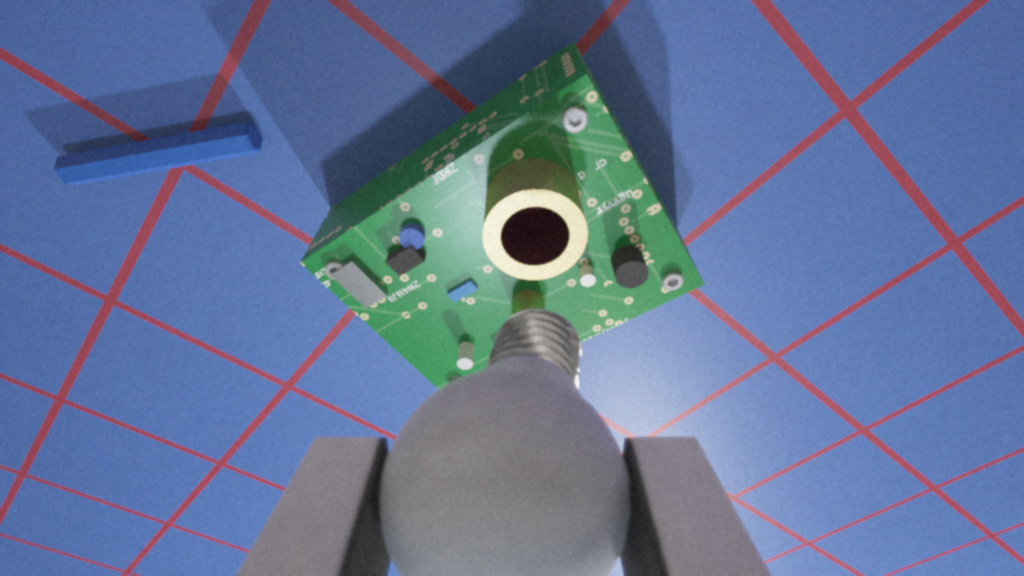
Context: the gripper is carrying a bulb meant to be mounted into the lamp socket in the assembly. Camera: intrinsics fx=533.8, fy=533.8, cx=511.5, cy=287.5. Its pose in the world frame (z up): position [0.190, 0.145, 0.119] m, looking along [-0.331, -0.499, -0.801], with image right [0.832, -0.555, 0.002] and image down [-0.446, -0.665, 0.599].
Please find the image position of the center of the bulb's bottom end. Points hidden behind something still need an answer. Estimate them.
(538, 343)
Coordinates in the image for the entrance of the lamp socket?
(535, 237)
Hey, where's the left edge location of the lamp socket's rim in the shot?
(500, 239)
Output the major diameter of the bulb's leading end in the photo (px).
84 px
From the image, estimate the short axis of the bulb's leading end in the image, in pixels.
70 px
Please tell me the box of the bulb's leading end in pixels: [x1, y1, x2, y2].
[498, 307, 580, 378]
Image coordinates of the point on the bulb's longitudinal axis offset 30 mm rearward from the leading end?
(497, 526)
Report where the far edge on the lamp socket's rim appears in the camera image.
(536, 266)
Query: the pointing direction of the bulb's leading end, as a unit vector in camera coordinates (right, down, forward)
[0.17, -0.44, 0.88]
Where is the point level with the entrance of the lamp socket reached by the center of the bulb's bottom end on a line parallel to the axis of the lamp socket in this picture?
(532, 239)
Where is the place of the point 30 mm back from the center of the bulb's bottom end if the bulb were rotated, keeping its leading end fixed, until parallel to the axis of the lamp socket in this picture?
(552, 565)
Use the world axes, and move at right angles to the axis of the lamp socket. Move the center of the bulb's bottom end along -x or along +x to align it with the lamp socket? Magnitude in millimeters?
+x, 0.7 mm
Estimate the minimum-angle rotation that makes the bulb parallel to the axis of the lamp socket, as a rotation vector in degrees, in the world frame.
[14, 3, 0]
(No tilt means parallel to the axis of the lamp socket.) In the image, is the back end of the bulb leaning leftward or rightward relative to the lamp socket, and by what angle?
Leftward, 9°
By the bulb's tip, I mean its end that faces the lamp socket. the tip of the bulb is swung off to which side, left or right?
right
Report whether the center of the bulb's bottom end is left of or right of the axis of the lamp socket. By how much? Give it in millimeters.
left, 0.5 mm
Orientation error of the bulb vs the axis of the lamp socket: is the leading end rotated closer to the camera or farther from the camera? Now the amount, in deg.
farther, 11°
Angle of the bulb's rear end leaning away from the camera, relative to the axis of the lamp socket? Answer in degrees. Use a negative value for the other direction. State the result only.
-11
